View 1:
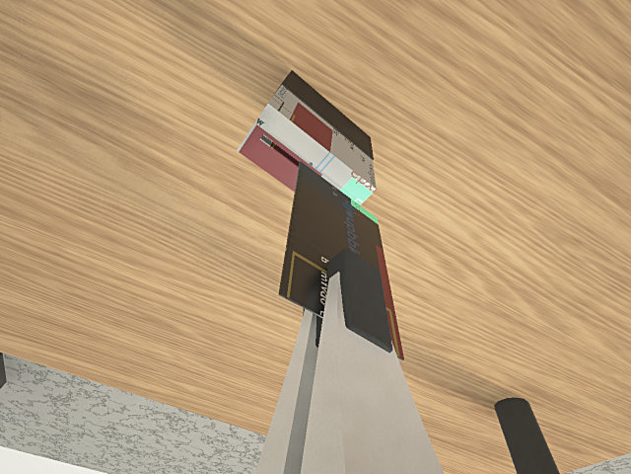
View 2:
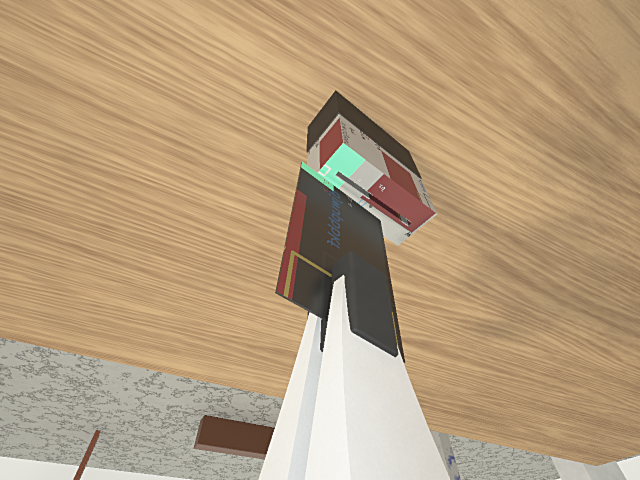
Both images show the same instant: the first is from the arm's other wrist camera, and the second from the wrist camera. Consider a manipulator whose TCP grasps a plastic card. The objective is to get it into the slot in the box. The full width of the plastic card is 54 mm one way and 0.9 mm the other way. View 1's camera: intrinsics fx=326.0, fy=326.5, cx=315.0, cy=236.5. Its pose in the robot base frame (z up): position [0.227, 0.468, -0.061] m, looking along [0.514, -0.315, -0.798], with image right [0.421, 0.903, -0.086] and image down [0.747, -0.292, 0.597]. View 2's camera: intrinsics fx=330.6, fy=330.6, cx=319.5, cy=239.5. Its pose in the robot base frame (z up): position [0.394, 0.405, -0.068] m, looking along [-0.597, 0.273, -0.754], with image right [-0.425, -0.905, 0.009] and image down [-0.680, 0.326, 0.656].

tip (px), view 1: [340, 191]
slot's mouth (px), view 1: [305, 170]
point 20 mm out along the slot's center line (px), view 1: [301, 188]
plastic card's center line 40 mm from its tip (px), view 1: [342, 239]
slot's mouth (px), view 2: [376, 200]
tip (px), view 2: [343, 192]
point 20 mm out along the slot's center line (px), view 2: [381, 223]
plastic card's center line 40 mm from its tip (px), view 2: [344, 240]
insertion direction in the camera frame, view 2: [-0.01, -0.66, 0.75]
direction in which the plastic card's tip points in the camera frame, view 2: [0.04, -0.62, 0.78]
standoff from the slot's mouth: 5 mm
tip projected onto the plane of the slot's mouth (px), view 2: [342, 187]
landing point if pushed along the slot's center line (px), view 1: [340, 186]
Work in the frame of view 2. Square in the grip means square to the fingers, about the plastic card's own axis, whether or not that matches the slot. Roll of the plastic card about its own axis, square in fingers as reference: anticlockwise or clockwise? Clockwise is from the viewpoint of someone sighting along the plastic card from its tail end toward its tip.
anticlockwise
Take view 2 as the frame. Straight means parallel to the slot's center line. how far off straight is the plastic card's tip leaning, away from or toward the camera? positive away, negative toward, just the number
+3°
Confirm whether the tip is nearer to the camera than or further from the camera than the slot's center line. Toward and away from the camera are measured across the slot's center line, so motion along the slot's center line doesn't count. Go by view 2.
nearer
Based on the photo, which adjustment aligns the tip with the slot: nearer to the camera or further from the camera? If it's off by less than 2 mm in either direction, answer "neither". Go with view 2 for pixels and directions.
further
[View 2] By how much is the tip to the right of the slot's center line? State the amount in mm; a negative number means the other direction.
-16
